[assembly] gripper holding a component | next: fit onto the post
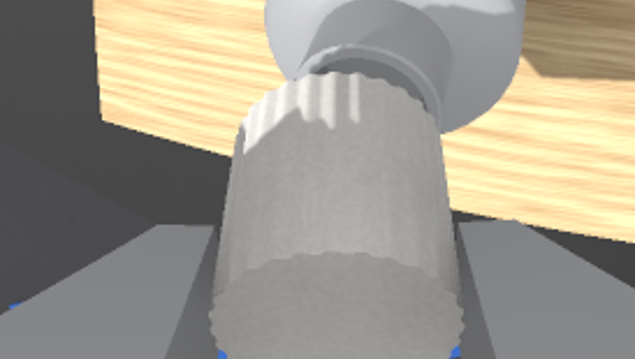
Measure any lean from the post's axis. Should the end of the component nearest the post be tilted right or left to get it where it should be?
right

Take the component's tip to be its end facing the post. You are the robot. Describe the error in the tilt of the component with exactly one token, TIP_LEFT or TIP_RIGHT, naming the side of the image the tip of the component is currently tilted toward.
TIP_LEFT

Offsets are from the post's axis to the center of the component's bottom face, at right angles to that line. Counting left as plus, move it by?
-1.5 mm
